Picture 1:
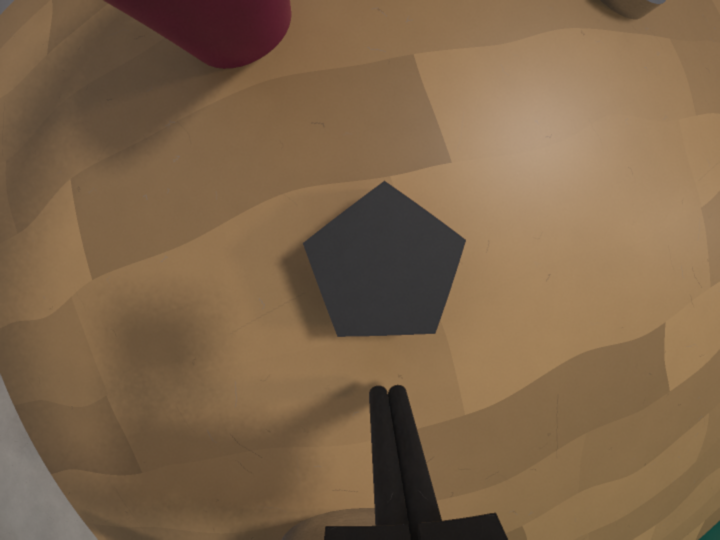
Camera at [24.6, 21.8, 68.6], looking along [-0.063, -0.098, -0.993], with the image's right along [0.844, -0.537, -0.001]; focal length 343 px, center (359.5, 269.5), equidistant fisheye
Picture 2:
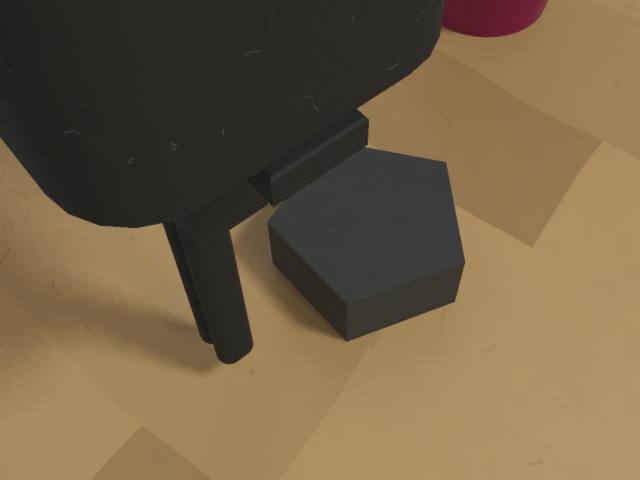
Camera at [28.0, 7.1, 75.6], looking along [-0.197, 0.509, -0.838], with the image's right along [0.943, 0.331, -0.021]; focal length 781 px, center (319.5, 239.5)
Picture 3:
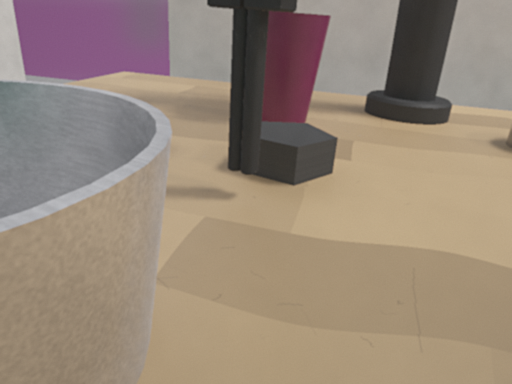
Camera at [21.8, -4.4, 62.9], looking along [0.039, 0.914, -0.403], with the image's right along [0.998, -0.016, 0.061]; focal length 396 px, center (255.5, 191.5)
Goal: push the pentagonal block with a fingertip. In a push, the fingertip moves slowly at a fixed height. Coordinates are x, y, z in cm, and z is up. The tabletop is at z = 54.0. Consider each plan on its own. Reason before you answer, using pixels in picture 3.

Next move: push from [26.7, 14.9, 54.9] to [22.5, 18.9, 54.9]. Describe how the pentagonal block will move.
Center of mass: [286, 150]
Path: [333, 188] to [254, 159]
Looking along the push, its line passes 2.3 cm left of the center of mass.
Pushing on the left turns it clockwise.
Answer: It slides, and turns clockwise by about 45° (seen from above).

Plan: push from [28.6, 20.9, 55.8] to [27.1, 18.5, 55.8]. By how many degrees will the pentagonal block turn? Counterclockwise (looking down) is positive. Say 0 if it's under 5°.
Center of mass: [286, 150]
Path: [345, 140] to [330, 151]
Looking along the push, its line passes 3.0 cm left of the center of mass.
Pushing on the left turns it clockwise.
Answer: -27

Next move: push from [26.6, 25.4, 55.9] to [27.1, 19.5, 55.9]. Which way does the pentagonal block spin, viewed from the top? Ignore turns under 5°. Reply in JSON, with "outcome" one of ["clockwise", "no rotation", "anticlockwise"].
Center of mass: [286, 150]
Path: [307, 122] to [327, 145]
Looking along the push, its line passes 2.4 cm left of the center of mass.
Pushing on the left turns it clockwise.
Answer: {"outcome": "clockwise"}
